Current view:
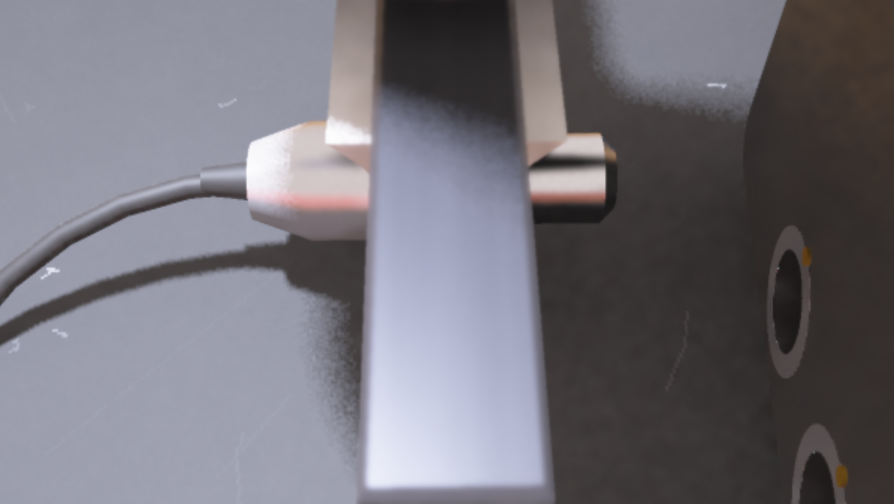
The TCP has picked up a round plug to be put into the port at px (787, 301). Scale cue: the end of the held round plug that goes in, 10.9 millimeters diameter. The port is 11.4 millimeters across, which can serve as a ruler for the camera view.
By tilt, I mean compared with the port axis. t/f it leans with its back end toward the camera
true

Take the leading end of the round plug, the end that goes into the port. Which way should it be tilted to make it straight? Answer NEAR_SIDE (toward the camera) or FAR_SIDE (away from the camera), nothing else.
NEAR_SIDE

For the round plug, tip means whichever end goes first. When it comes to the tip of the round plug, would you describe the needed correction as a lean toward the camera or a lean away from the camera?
Toward

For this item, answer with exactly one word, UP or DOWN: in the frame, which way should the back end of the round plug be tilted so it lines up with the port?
UP

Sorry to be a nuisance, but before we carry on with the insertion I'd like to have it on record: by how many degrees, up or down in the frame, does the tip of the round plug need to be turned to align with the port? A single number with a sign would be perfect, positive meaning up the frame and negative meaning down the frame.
-4.0°

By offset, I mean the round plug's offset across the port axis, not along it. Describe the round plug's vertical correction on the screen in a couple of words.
Move it down

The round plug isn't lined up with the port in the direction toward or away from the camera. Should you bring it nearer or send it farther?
Nearer

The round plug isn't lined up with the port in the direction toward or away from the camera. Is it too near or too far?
Too far

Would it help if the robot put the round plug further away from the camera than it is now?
No
